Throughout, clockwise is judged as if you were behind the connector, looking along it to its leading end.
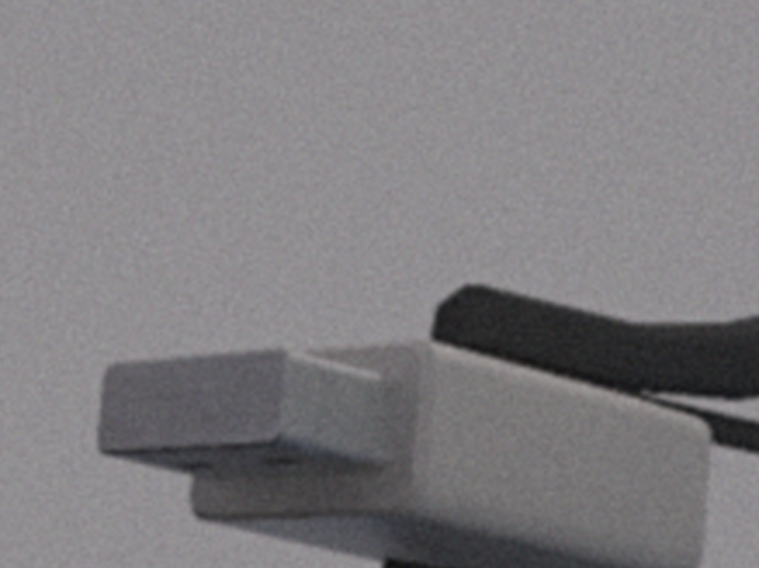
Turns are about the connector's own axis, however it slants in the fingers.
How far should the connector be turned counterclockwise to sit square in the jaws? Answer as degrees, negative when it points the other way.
10.2
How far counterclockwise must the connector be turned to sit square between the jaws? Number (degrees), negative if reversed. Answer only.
10.2
